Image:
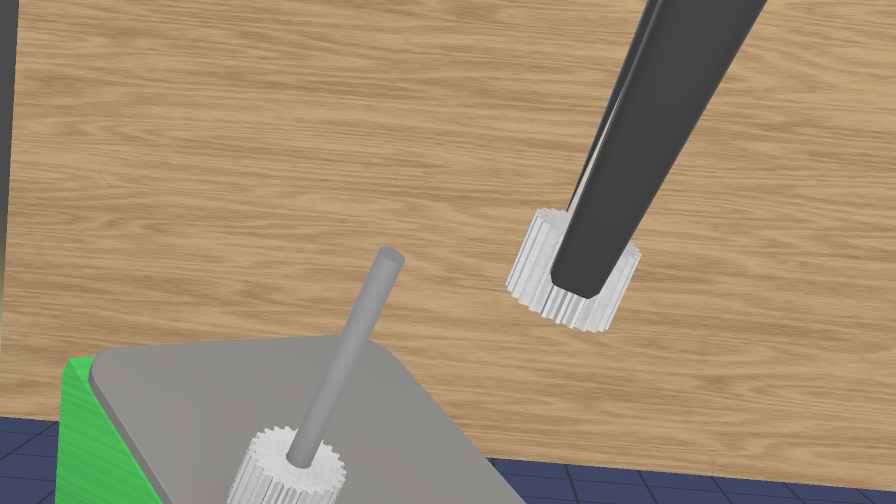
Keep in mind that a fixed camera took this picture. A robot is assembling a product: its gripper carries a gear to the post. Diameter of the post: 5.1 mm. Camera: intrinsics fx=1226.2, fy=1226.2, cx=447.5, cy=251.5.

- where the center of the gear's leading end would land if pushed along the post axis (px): (544, 328)
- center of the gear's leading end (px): (557, 304)
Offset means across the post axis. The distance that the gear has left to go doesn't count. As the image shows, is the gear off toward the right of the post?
Yes
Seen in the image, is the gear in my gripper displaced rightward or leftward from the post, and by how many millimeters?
Rightward, 30.3 mm
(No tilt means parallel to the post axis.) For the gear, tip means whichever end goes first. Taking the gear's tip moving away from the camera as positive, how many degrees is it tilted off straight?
-7°
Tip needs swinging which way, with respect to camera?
Away from the camera.
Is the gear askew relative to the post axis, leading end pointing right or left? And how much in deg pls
right, 4°
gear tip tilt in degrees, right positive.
4
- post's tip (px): (392, 254)
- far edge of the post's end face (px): (395, 249)
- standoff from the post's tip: 5.3 mm
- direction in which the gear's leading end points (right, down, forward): [-0.36, 0.89, 0.29]
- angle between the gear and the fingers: 7°
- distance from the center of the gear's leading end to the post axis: 30.4 mm
